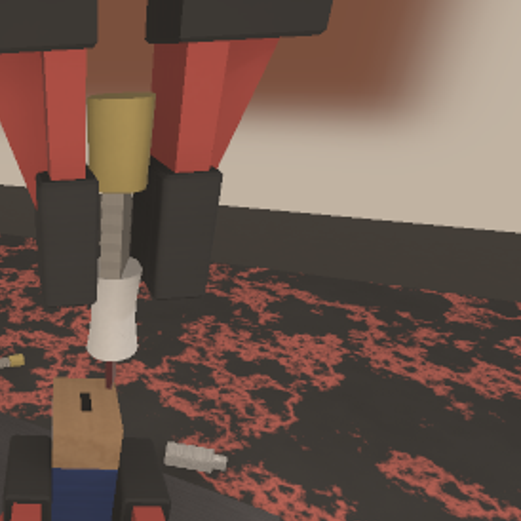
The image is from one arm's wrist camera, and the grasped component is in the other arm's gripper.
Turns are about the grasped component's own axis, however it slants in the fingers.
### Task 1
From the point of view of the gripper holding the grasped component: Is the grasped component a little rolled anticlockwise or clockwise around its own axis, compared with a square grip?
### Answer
Clockwise
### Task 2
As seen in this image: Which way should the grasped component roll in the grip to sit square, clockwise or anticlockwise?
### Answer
Anticlockwise
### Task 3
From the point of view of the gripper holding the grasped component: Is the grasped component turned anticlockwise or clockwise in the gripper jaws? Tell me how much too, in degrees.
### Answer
Clockwise, 20 deg
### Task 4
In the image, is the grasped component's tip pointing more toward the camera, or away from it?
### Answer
Away
